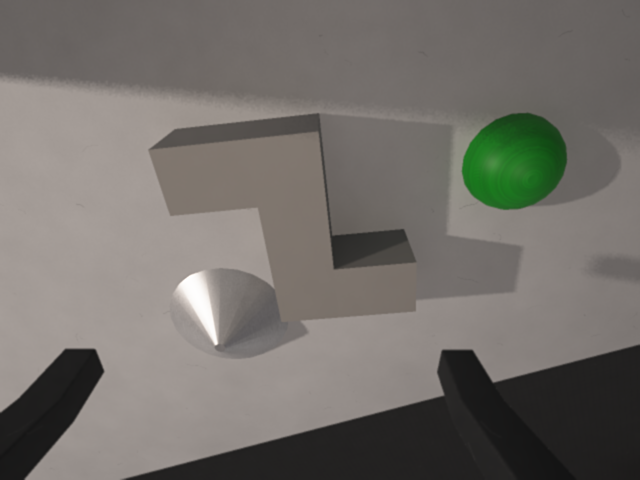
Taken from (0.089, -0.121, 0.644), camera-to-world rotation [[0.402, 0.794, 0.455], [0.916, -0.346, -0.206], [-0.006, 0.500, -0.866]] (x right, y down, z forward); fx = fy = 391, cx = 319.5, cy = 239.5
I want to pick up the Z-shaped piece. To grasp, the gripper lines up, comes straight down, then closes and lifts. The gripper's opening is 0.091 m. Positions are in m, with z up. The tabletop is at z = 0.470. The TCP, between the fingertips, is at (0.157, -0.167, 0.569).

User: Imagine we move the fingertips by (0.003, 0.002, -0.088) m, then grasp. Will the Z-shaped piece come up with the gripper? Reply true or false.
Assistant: true

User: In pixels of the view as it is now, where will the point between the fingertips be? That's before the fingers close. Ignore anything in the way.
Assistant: (297, 219)

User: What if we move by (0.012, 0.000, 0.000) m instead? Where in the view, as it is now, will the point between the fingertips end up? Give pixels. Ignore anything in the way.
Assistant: (289, 390)

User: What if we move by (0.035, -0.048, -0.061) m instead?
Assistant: (228, 339)

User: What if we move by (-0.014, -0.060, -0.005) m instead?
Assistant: (68, 374)

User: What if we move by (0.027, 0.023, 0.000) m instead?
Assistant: (385, 400)

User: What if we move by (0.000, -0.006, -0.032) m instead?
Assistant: (264, 293)

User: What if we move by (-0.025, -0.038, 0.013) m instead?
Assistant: (66, 381)

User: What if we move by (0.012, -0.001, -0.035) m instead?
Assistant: (292, 307)
